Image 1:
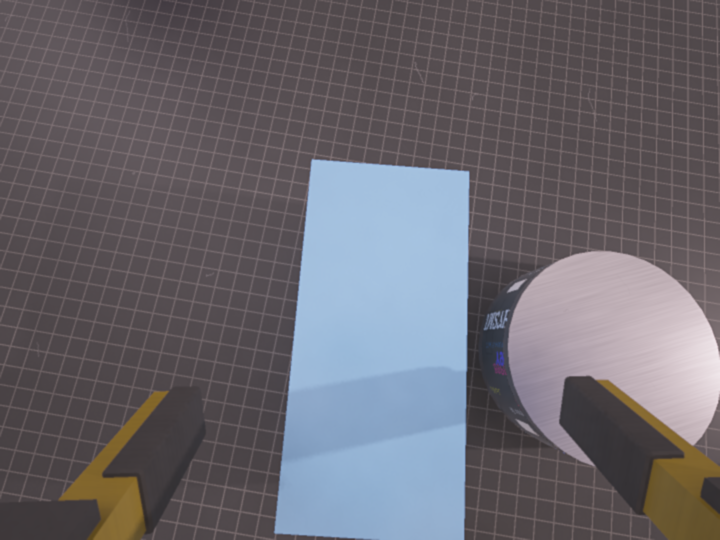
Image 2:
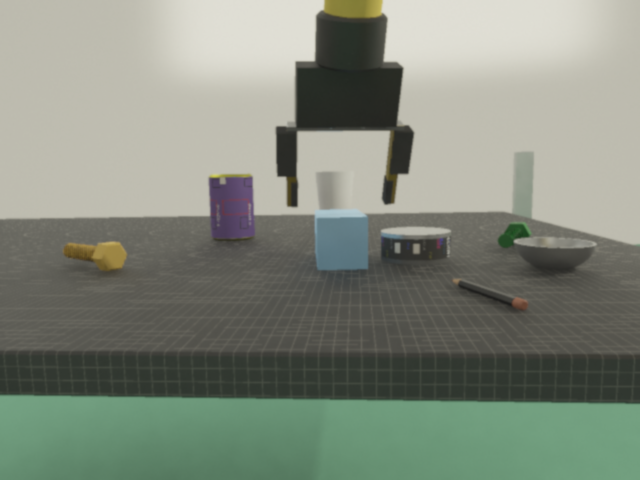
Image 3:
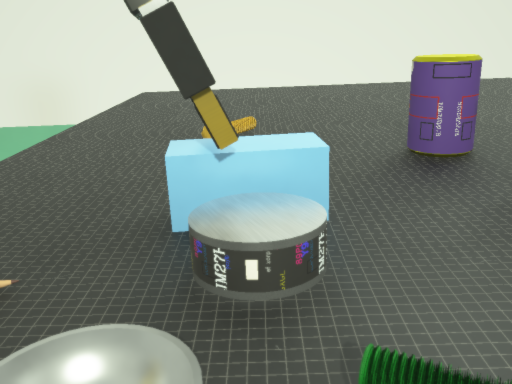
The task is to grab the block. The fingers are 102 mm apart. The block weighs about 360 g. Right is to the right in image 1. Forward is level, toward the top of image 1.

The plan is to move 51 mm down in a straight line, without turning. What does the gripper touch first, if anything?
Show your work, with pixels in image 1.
Path of the gripper's tip: (385, 405) to (373, 386)
Height above the table: 72 mm to 22 mm
After 36 mm, a finger hits the can at (526, 404).
Answer: The can
